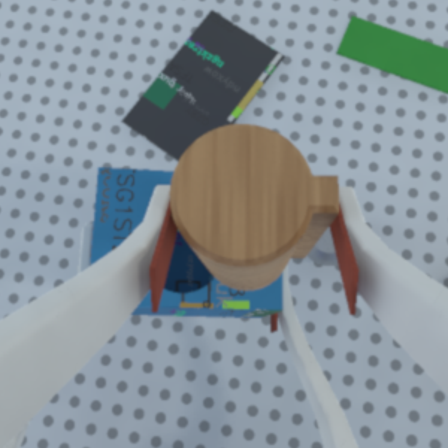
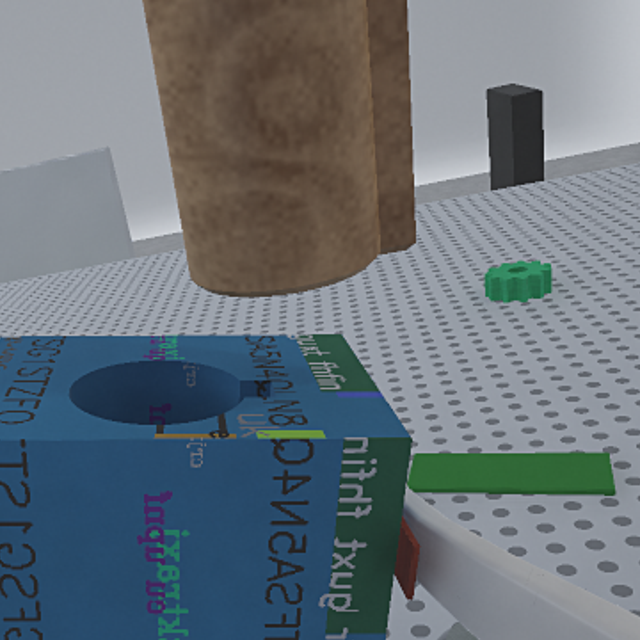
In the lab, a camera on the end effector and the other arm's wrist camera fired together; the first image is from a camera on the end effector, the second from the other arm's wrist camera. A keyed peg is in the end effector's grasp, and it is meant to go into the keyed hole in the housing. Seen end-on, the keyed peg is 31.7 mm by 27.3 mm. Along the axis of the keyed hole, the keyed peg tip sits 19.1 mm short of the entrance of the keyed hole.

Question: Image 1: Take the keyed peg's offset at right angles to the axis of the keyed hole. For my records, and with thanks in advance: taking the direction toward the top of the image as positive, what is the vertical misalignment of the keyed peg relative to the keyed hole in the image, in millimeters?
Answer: -0.9 mm
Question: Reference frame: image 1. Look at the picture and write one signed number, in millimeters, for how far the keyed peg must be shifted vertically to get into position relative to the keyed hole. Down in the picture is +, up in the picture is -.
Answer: -0.9 mm
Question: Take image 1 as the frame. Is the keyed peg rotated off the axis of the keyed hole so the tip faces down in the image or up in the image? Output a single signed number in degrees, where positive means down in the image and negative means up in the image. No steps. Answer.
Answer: -3
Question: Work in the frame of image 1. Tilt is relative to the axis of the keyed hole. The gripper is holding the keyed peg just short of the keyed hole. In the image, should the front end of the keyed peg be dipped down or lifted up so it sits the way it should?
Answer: down
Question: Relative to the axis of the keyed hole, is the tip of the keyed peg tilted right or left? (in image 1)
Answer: right
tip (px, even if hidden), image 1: [246, 246]
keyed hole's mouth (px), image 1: [182, 251]
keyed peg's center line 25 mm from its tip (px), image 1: [245, 235]
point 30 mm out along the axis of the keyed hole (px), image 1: [190, 236]
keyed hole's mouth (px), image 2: [157, 389]
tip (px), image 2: [284, 267]
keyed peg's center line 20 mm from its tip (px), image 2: [267, 122]
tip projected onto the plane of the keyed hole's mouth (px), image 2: [277, 390]
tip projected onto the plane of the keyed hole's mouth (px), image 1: [237, 255]
